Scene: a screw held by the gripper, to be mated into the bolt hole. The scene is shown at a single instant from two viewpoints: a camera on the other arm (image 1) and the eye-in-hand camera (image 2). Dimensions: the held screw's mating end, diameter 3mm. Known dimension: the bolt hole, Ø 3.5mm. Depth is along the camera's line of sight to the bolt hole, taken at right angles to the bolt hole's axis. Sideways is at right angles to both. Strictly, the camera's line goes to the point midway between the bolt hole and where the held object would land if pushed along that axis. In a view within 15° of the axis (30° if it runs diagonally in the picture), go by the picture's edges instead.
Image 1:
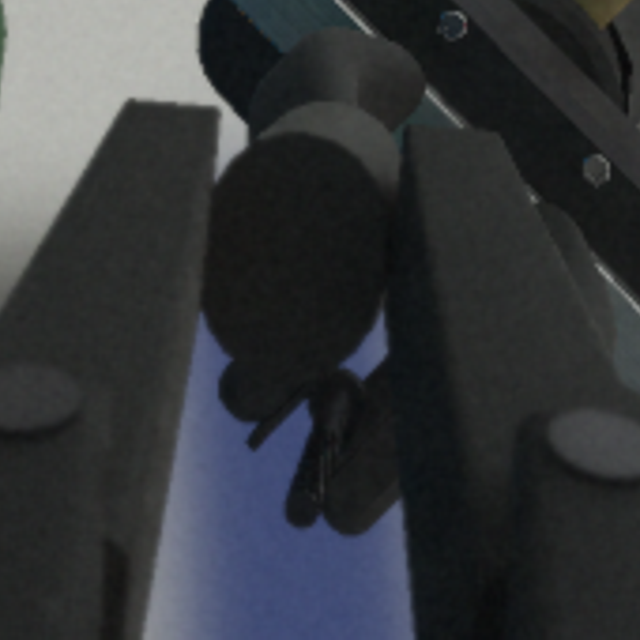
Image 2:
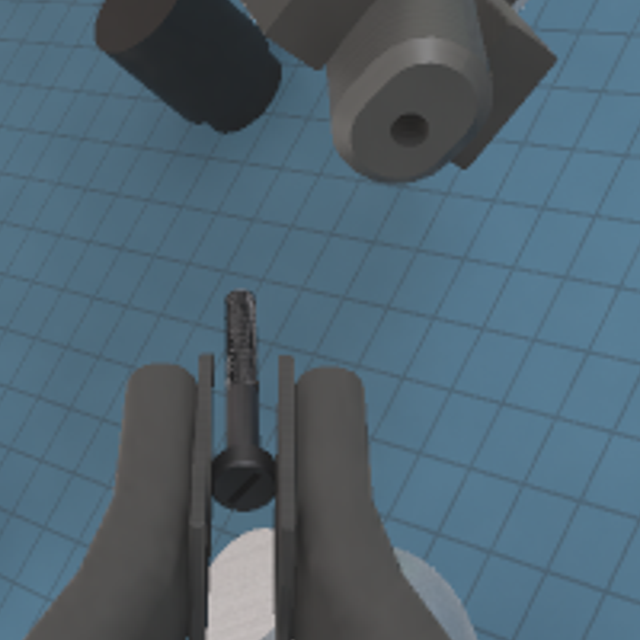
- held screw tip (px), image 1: (301,510)
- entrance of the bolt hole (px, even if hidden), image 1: (321,211)
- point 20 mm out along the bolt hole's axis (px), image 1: (348,170)
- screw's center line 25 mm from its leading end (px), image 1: (336,403)
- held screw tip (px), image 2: (240,300)
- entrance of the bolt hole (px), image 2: (409,130)
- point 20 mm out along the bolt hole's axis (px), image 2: (427,252)
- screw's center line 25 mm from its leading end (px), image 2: (243,471)
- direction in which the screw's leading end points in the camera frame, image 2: [-0.06, -0.58, 0.81]
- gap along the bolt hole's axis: 2 mm
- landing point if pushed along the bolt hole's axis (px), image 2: (240,289)
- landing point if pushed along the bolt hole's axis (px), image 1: (297,520)
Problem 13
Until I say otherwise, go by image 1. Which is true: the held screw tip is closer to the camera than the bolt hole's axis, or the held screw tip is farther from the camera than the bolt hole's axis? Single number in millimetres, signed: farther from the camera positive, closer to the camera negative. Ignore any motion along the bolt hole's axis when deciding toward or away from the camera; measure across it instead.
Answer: 22
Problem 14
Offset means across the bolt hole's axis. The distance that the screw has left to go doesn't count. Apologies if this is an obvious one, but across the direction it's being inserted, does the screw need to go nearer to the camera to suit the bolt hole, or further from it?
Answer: nearer
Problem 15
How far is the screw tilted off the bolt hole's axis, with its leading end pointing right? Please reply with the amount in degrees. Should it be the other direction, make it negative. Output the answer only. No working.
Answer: 0.5
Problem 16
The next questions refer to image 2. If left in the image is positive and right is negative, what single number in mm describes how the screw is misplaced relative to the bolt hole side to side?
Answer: +17 mm
